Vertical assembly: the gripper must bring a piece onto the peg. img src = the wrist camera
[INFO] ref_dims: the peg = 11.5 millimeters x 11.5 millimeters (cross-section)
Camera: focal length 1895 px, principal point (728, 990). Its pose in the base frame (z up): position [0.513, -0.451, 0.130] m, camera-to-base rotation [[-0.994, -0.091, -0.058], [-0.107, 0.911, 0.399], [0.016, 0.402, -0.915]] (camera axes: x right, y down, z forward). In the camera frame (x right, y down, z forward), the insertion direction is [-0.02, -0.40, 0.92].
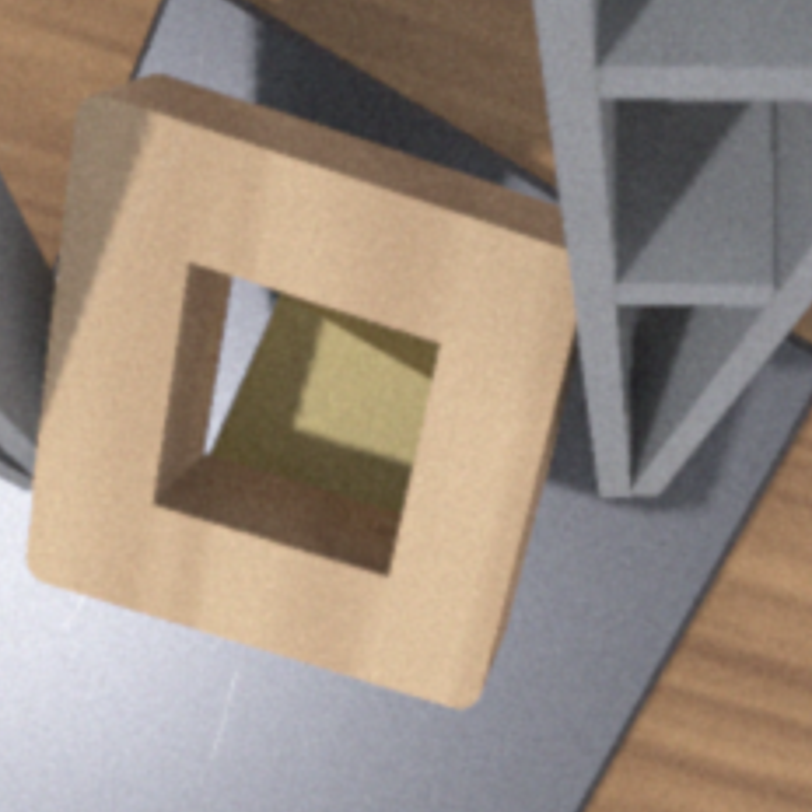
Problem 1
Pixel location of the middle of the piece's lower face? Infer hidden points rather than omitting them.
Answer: (335, 378)

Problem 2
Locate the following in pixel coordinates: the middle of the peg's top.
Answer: (332, 445)

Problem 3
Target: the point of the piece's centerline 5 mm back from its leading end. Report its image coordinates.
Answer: (313, 403)

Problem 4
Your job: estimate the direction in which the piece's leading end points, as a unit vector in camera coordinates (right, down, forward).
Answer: [0.05, -0.52, 0.85]

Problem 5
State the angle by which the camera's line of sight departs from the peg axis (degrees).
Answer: 13°

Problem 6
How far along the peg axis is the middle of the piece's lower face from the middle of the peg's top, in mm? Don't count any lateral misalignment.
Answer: Unclear when looking along the axis: about 0 to 9 mm. A look from the side would settle it.

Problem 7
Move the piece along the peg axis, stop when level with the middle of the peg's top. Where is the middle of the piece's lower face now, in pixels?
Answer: (349, 370)

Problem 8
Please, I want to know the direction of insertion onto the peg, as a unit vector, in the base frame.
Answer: [0.00, 0.00, -1.00]

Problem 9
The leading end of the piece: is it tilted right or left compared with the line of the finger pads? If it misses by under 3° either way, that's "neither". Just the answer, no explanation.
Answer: right

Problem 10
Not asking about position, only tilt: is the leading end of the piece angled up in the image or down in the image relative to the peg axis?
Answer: up

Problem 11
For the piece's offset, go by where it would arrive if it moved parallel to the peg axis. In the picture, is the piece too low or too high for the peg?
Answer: It's too high in the picture.

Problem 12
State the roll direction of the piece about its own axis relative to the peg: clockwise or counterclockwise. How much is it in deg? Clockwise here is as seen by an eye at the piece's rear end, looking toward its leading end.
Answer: counterclockwise, 12°

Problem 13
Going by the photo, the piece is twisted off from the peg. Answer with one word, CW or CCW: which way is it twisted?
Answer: CCW

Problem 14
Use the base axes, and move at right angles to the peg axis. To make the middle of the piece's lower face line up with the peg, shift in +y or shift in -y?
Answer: +y

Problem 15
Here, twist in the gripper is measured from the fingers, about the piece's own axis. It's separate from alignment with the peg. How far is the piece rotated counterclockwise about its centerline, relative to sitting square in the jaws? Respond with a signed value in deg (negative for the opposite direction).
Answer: -16

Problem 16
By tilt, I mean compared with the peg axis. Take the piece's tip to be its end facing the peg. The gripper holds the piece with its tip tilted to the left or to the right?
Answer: The tip is tilted to the right.

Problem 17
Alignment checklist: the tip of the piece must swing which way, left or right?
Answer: left

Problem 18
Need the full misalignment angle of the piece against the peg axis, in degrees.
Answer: 9°
